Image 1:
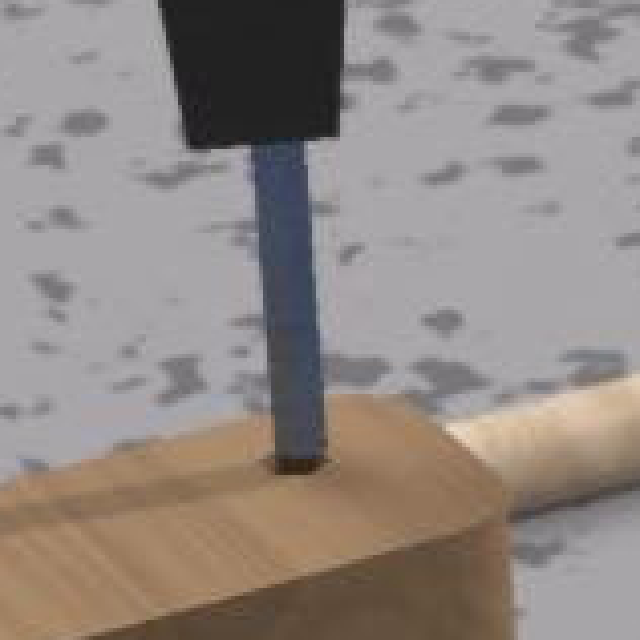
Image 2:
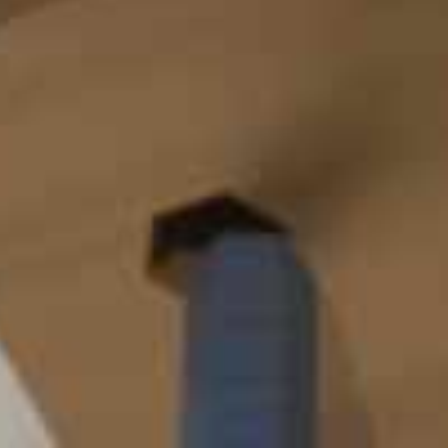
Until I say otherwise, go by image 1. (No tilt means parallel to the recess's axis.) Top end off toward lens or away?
toward
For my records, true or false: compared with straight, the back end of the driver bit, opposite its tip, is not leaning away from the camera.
True
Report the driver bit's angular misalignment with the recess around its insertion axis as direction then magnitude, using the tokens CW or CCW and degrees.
CW 22
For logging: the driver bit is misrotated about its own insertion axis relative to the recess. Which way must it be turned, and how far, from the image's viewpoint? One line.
counterclockwise 22 degrees
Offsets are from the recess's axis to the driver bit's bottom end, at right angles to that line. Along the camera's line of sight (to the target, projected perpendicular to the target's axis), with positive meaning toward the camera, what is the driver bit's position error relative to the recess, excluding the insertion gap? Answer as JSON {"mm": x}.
{"mm": 1.1}
